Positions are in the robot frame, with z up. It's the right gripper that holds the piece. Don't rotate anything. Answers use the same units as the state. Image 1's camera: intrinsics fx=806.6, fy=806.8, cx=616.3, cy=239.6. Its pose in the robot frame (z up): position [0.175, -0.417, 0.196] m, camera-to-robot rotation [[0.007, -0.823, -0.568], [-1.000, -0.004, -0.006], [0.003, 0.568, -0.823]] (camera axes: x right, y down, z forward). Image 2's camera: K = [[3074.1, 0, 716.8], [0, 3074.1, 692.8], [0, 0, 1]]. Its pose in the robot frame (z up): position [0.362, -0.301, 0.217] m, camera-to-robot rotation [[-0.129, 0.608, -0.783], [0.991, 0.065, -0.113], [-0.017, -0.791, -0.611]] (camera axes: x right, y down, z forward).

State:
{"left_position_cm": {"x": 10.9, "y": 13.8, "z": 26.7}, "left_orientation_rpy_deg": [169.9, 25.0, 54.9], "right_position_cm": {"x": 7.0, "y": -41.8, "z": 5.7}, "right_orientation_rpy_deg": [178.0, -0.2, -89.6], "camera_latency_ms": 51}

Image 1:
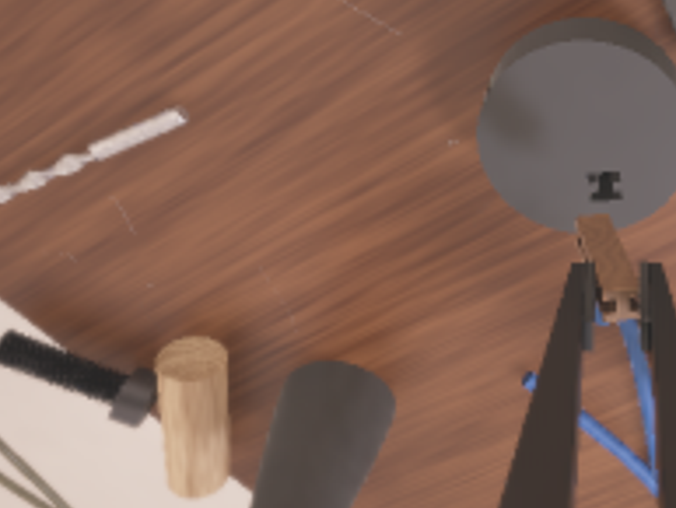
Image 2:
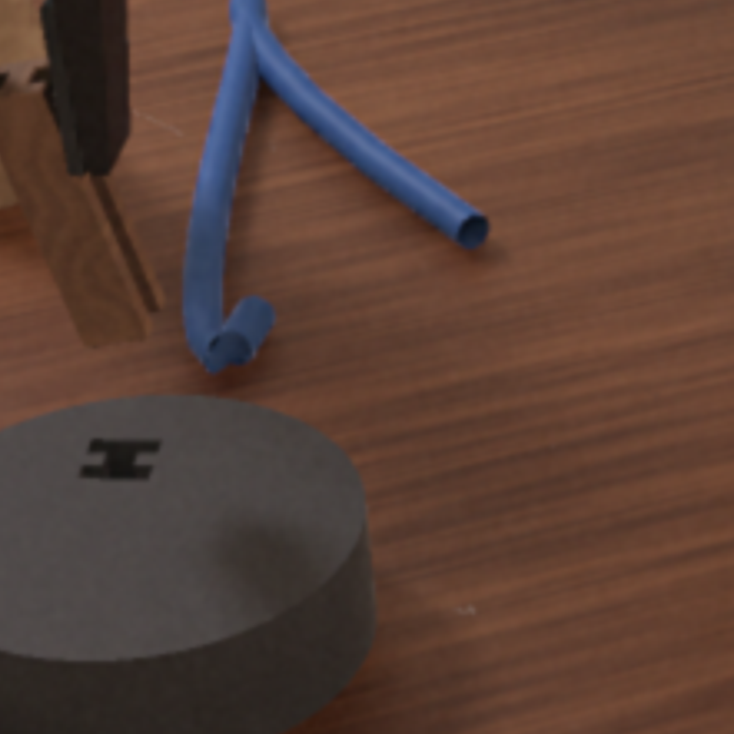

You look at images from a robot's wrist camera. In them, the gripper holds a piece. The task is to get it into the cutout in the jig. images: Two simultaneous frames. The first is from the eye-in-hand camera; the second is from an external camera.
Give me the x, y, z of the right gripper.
{"x": 7.0, "y": -41.8, "z": 5.7}
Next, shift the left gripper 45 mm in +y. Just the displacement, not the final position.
{"x": 0.0, "y": 4.5, "z": 0.0}
